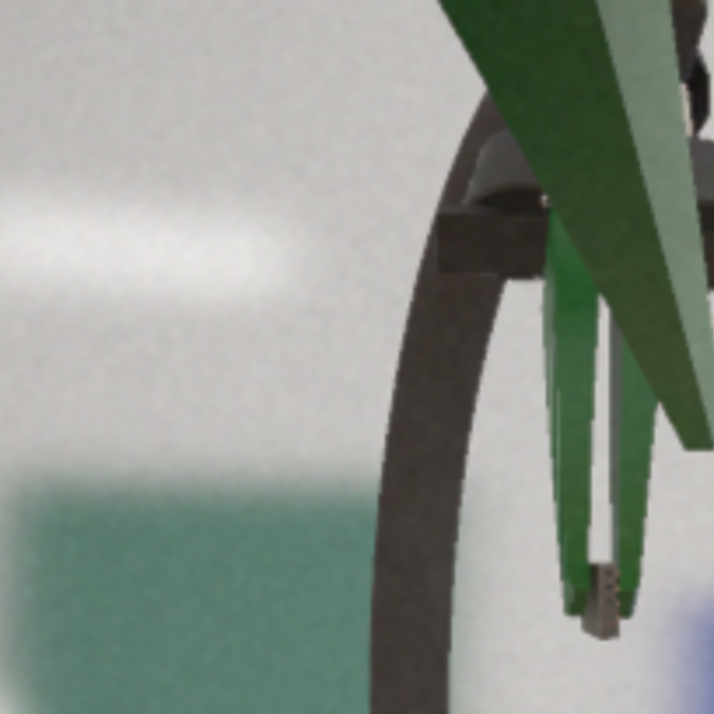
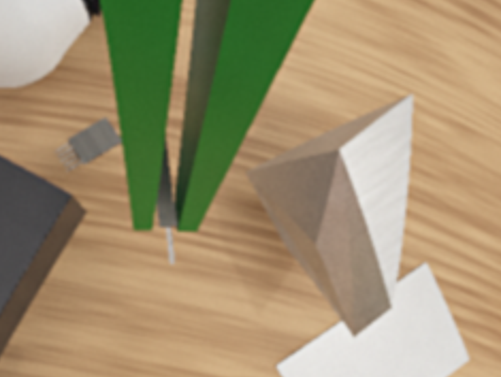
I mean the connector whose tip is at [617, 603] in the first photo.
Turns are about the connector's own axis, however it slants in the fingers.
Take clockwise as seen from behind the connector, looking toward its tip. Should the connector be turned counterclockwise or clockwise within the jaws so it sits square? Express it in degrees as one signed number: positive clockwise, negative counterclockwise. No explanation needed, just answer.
-6
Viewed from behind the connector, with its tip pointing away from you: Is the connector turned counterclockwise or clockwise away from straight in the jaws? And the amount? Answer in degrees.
clockwise, 6°
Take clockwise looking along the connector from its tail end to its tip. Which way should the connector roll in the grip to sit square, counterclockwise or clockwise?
counterclockwise
